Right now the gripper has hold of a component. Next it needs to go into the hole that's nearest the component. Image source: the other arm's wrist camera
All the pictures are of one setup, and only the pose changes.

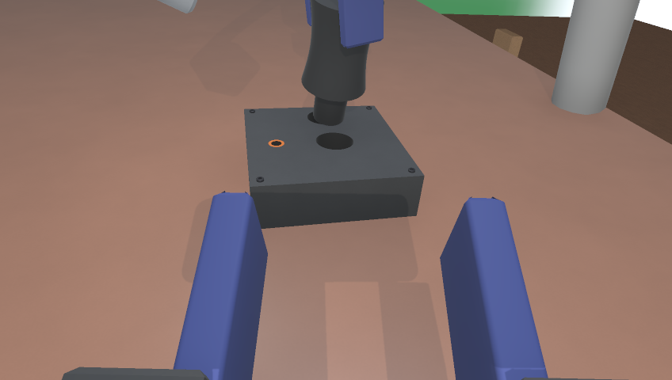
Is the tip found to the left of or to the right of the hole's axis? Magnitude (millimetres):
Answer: Right, 3 mm

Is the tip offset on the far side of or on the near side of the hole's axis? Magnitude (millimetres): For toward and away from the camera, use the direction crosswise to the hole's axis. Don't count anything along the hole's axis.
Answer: Near side, 7 mm
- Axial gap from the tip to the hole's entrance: 4 mm

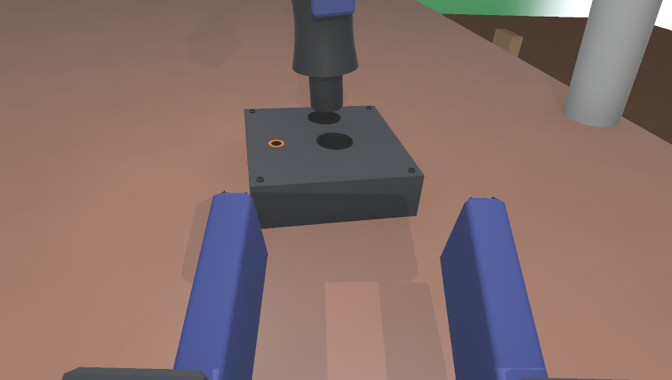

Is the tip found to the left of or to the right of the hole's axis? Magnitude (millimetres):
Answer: Right, 1 mm

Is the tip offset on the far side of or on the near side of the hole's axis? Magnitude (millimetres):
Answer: Near side, 12 mm
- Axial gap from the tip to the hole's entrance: 13 mm

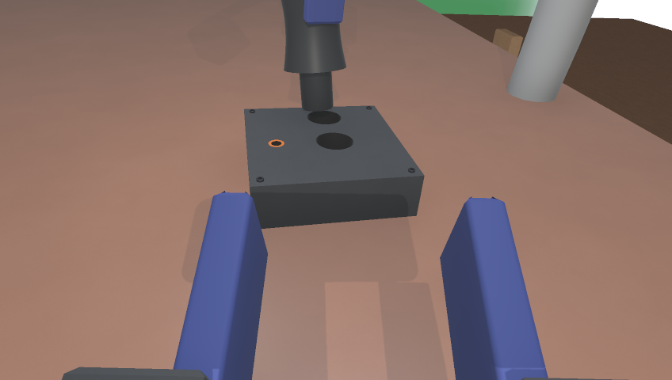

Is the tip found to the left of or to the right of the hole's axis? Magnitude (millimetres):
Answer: Left, 5 mm

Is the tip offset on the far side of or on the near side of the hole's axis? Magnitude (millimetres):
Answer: Near side, 2 mm
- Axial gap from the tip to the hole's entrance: 7 mm

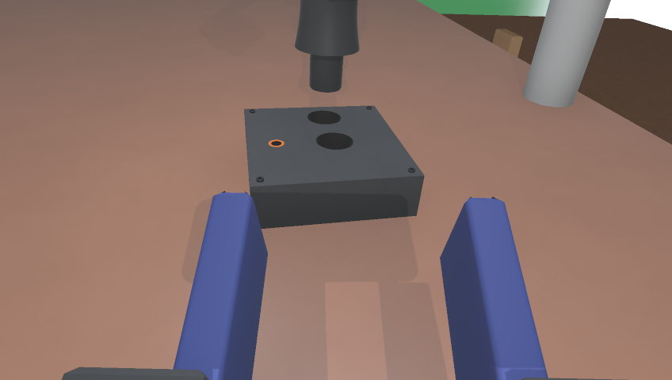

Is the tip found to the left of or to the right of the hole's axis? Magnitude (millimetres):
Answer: 0 mm

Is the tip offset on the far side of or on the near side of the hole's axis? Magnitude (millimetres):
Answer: 0 mm
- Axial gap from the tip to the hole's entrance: 21 mm

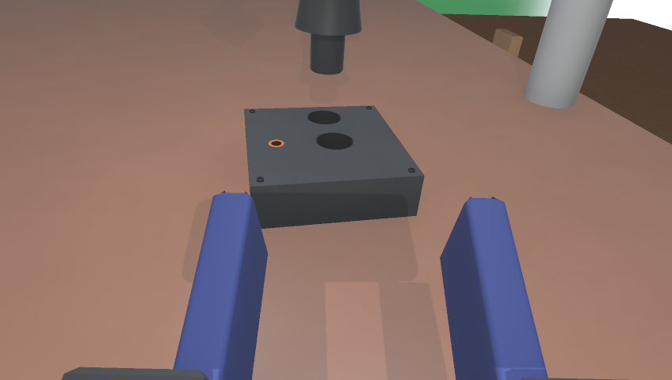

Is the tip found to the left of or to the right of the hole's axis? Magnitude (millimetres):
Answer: 0 mm

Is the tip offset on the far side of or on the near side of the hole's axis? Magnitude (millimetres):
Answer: Near side, 3 mm
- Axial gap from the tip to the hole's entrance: 34 mm

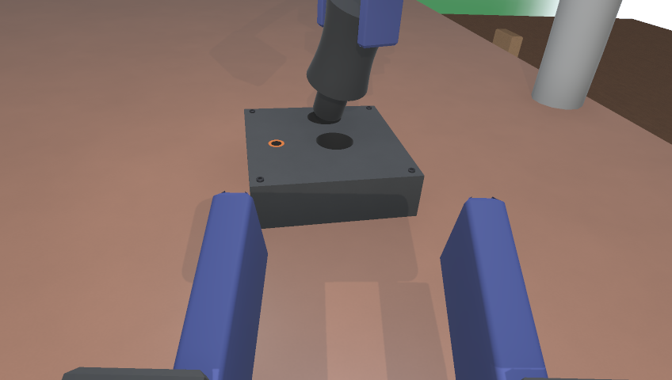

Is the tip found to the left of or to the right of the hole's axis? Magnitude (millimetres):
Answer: Right, 2 mm

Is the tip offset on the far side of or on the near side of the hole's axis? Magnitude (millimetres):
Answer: Far side, 2 mm
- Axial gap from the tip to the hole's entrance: 4 mm
